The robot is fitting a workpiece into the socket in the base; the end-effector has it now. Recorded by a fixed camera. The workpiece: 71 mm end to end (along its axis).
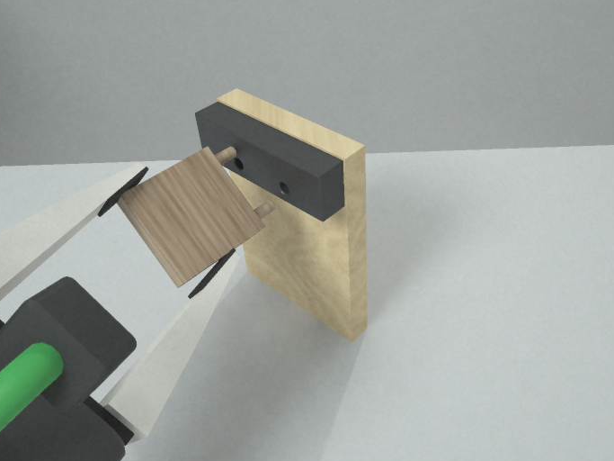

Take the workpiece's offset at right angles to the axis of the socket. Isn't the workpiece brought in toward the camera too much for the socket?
No
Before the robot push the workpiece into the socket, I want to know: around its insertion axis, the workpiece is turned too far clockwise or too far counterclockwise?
Too far clockwise
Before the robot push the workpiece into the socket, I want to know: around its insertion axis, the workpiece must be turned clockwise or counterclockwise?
Counterclockwise
